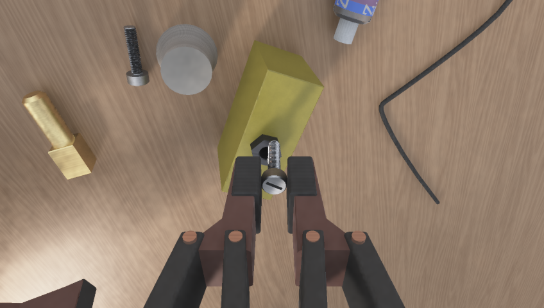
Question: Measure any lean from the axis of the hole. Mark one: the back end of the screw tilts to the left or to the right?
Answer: left

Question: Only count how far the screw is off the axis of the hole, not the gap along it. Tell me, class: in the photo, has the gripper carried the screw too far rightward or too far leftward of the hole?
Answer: It has carried it too far rightward.

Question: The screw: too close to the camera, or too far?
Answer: Too close

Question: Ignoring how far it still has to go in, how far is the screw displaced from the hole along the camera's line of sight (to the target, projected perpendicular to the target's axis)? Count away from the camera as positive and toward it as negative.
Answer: -5 mm

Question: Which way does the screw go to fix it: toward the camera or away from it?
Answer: Away from the camera, 5 mm.
